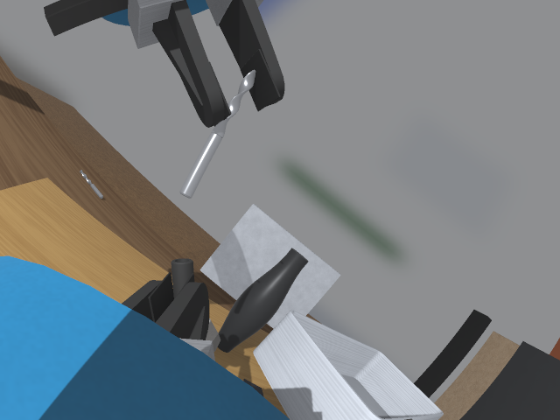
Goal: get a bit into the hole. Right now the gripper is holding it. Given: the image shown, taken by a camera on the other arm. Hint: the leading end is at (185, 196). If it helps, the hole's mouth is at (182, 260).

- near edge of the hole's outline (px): (182, 262)
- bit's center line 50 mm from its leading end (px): (248, 82)
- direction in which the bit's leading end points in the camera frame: [-0.41, 0.90, -0.16]
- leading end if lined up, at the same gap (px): (179, 196)
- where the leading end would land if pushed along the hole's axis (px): (187, 262)
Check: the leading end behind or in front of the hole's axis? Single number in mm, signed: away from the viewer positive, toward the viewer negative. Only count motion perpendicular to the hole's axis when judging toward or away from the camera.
-3.5
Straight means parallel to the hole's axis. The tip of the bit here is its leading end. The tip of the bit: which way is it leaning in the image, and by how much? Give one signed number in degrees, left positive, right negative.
27°
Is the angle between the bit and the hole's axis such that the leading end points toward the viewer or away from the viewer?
toward
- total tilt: 28°
